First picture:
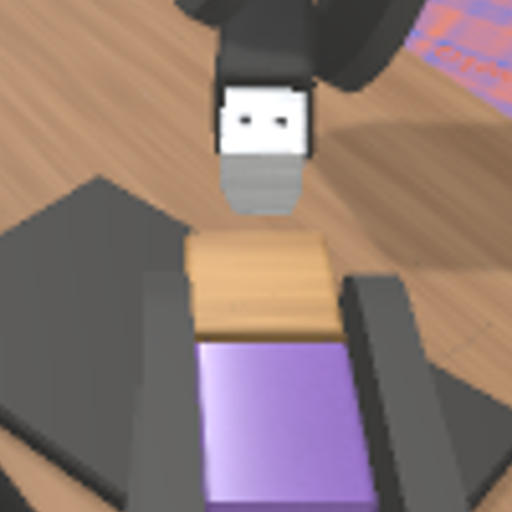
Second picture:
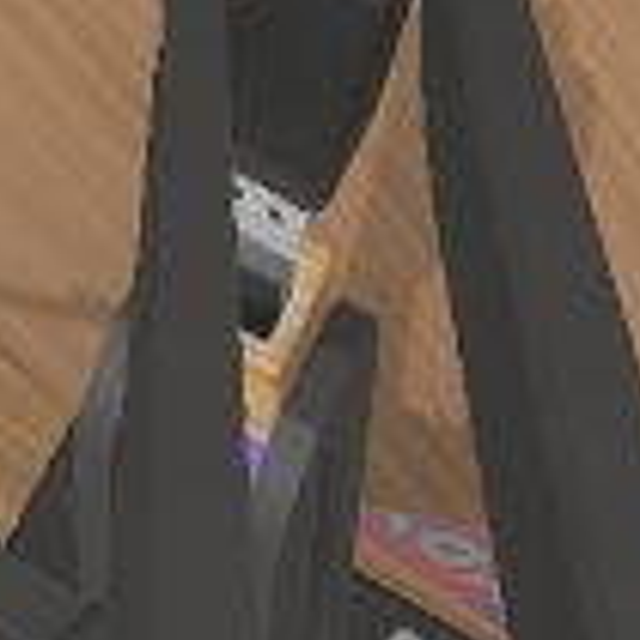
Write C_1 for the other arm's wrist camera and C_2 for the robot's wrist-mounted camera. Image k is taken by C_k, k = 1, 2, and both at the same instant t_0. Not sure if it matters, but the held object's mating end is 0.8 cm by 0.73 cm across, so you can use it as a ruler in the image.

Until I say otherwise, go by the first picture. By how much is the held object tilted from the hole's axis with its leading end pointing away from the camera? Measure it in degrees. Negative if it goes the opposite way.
-0.9

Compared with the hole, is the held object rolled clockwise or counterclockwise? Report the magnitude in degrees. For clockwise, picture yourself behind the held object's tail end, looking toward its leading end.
clockwise, 1.1°

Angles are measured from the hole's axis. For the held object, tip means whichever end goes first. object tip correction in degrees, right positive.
5.7

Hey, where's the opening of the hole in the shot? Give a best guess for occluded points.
(253, 284)

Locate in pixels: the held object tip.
(261, 184)

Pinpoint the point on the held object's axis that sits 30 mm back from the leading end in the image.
(267, 36)

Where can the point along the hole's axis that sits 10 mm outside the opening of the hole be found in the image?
(245, 217)

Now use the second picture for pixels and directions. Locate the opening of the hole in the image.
(242, 275)

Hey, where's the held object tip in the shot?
(268, 195)

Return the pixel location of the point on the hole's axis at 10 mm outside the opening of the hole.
(244, 218)

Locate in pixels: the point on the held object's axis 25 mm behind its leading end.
(311, 35)

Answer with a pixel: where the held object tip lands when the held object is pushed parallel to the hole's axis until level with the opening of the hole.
(263, 285)

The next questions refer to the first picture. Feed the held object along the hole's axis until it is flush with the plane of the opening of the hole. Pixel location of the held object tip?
(275, 285)

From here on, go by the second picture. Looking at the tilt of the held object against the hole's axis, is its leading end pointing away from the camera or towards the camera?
away
